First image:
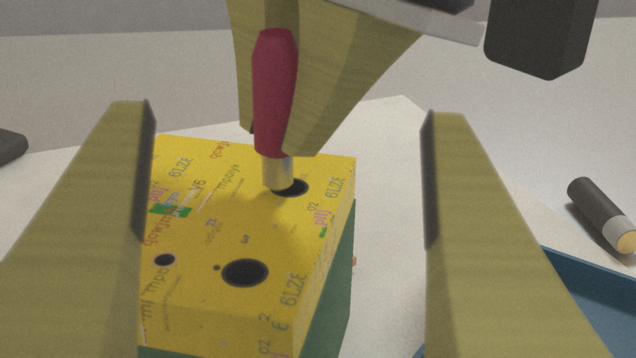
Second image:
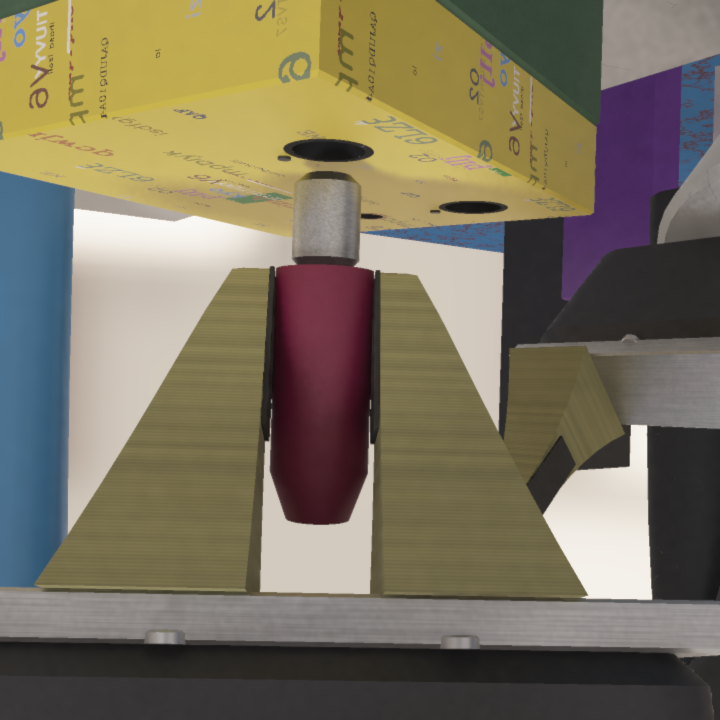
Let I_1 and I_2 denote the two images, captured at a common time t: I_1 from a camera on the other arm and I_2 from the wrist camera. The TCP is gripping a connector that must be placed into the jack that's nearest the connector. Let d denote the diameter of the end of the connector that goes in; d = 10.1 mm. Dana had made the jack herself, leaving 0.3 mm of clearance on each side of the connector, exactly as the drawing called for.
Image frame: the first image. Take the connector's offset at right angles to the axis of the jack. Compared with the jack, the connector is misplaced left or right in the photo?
Left

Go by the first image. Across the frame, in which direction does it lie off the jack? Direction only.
left

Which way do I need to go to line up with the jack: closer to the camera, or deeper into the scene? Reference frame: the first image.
Deeper into the scene.

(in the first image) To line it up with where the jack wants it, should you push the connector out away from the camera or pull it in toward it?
Push out
